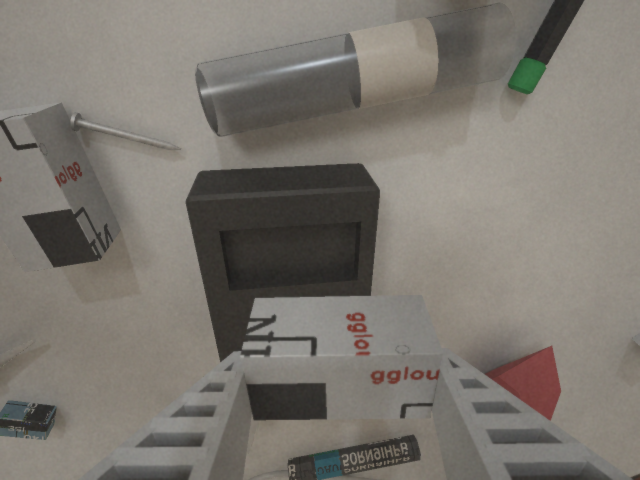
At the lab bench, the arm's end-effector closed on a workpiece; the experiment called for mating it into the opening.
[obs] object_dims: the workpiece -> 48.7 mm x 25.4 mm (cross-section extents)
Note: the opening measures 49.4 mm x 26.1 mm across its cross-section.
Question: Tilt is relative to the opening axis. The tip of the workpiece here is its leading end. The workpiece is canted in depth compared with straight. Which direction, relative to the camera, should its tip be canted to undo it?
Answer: Toward the camera
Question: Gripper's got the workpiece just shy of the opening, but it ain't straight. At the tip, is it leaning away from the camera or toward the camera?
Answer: Away
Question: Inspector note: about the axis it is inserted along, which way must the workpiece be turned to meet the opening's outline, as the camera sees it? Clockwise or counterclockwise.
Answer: clockwise
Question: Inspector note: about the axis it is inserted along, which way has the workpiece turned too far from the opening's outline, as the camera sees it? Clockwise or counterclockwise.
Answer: counterclockwise
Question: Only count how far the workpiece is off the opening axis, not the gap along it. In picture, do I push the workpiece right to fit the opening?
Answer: No
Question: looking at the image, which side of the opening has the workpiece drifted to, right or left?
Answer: right
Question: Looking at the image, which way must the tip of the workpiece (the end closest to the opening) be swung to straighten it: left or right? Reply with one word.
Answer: left
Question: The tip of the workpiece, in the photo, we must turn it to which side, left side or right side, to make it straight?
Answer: left
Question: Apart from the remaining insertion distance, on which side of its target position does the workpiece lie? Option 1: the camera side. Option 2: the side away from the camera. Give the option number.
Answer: 2
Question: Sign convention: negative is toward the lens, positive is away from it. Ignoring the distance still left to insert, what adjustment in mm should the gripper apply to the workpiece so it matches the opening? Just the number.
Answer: -8.8
